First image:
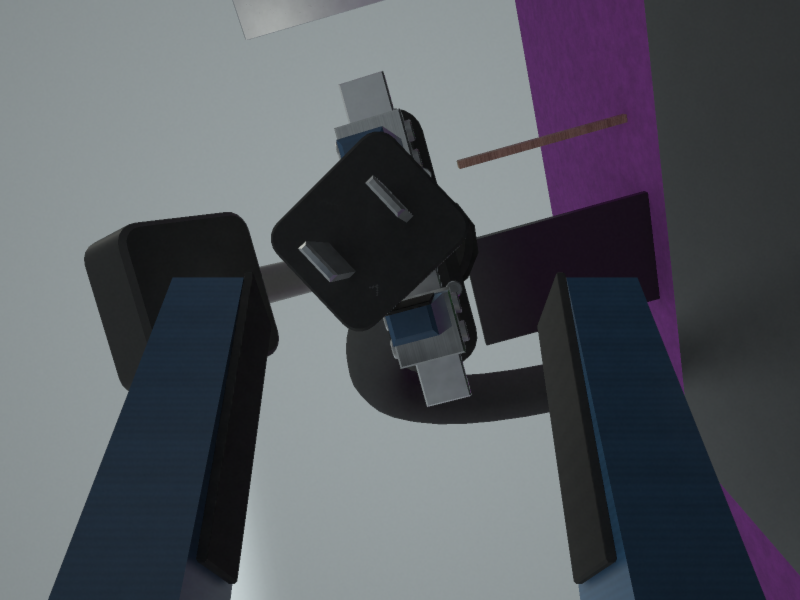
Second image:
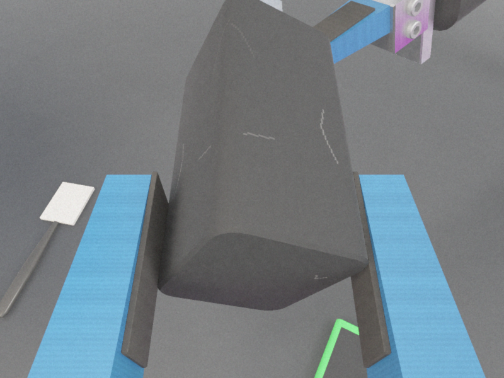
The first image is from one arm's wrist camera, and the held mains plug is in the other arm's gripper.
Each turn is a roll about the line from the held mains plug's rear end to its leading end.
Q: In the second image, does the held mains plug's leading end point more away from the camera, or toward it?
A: away
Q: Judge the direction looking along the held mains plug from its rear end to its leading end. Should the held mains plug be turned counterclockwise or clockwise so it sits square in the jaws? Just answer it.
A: counterclockwise
